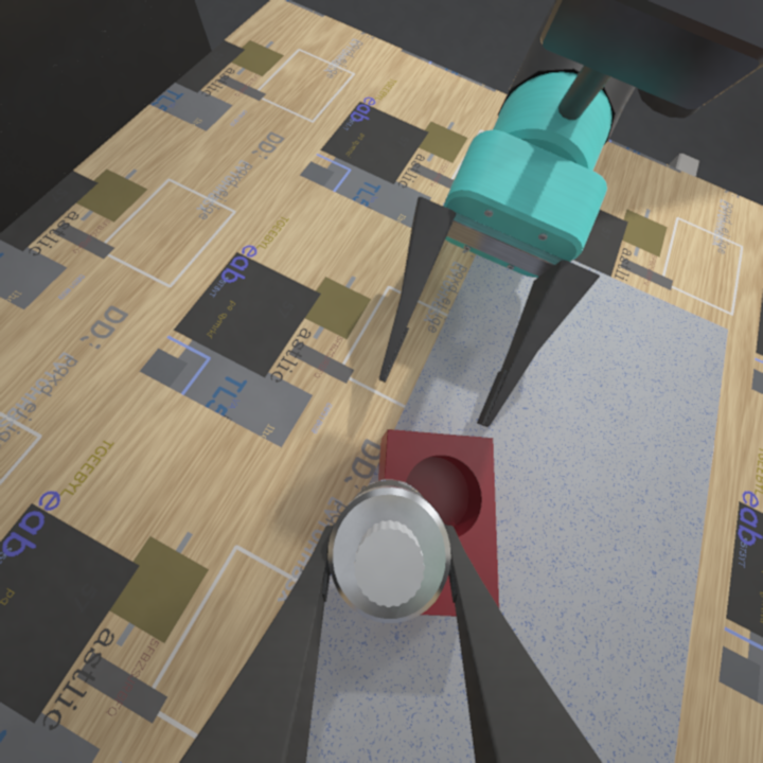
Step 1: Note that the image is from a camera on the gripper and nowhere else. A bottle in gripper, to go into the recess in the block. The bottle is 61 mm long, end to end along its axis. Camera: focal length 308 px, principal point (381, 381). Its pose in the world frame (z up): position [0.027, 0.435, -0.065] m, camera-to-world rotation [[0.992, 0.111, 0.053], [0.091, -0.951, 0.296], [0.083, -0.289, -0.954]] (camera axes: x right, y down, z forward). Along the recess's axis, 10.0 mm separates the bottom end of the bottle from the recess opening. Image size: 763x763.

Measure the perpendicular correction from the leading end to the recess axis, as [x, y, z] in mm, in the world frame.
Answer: [28.7, 14.3, 0.0]
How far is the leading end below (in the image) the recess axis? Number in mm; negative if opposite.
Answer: 11.6
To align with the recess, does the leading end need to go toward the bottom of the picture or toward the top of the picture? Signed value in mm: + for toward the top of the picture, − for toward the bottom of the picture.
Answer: 11.6
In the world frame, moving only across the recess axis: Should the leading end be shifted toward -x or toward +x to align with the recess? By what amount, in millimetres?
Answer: 28.7 mm +x
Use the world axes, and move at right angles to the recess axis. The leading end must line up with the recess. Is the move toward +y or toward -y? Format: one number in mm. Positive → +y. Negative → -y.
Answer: 14.3
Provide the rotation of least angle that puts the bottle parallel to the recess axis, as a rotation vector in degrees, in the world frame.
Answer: [-3, 6, 0]
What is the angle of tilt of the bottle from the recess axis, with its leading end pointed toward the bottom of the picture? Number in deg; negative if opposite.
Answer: -3
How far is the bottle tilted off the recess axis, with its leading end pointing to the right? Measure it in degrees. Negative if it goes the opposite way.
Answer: 6
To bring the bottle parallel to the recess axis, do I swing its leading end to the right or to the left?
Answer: Left
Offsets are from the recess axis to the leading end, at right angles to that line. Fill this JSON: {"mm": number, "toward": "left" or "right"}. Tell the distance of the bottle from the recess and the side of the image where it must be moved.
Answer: {"mm": 29.9, "toward": "right"}
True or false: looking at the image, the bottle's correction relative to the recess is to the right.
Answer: True
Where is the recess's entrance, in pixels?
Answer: (443, 495)
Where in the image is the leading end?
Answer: (388, 523)
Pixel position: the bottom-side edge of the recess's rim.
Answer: (445, 539)
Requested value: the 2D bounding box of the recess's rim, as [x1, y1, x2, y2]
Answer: [403, 454, 481, 539]
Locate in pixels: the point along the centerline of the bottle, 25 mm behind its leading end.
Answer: (389, 535)
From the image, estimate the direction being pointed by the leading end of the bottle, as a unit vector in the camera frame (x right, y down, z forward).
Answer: [0.02, 0.24, 0.97]
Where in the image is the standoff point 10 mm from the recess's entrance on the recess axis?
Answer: (448, 497)
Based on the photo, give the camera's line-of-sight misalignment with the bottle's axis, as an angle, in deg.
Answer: 11
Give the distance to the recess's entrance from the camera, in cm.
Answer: 17.6 cm
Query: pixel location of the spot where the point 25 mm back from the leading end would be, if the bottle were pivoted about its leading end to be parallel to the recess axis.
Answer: (395, 532)
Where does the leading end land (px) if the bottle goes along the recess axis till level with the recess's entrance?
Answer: (386, 520)
